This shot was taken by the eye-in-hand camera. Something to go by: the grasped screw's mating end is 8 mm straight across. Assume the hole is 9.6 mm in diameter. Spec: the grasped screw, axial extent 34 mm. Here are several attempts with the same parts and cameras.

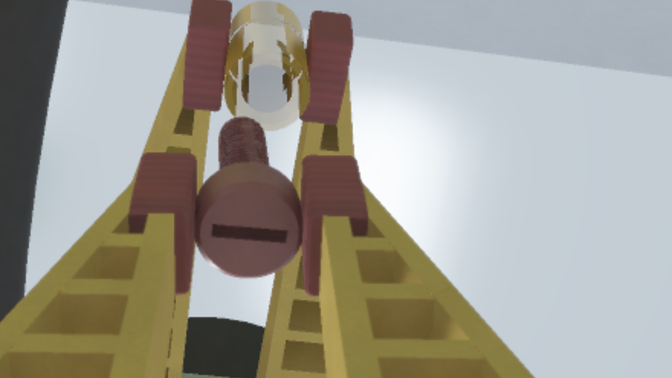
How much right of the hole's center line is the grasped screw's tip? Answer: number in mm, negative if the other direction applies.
-4.4
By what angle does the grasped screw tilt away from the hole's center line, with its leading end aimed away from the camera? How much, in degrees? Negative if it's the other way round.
0
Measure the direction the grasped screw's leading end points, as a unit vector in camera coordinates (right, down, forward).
[-0.04, -0.40, 0.91]

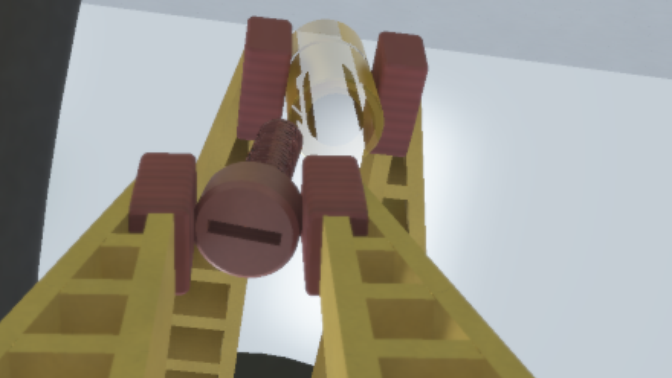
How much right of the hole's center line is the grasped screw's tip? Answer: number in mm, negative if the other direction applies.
-9.4
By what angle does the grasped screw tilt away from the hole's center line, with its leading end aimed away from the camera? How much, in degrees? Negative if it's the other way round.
1
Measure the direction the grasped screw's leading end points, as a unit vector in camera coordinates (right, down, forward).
[0.17, -0.39, 0.90]

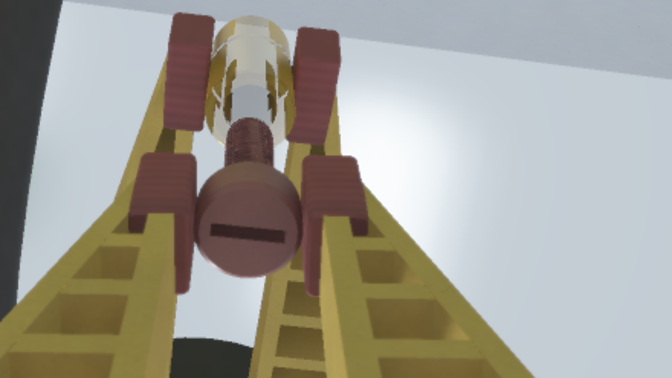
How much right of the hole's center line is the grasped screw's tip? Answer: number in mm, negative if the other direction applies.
0.0
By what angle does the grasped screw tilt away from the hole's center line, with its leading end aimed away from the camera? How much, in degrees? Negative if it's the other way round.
0
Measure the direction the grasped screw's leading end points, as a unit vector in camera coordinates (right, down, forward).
[0.00, -0.40, 0.92]

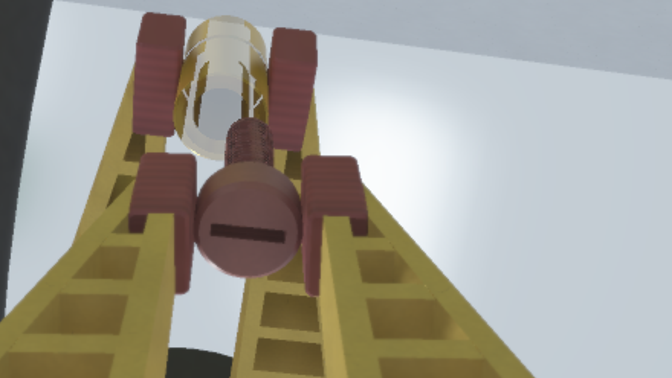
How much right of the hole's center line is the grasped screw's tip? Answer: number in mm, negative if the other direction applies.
5.0
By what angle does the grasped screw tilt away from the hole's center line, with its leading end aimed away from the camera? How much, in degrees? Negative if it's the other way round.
0
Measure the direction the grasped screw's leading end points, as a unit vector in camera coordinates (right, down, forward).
[0.00, -0.40, 0.92]

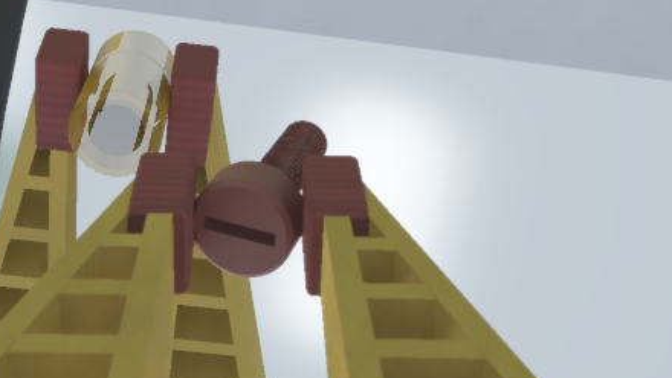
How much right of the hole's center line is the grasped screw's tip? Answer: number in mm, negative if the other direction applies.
31.7
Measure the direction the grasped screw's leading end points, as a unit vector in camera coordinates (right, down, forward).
[0.31, -0.37, 0.87]

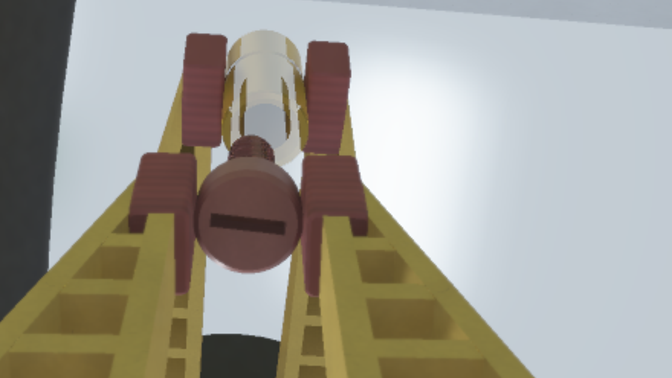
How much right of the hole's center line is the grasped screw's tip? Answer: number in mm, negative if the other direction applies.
-2.4
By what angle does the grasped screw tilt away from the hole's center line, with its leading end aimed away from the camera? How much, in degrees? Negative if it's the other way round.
10
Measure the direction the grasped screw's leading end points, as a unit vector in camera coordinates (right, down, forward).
[0.01, -0.27, 0.96]

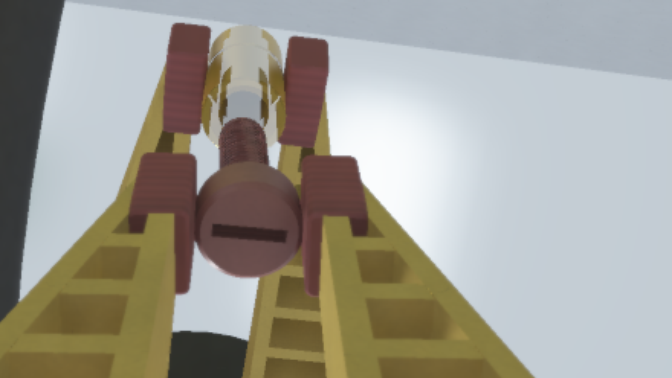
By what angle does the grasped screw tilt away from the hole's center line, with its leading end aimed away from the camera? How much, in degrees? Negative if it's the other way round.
0
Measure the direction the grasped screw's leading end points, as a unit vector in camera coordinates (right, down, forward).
[-0.04, -0.40, 0.92]
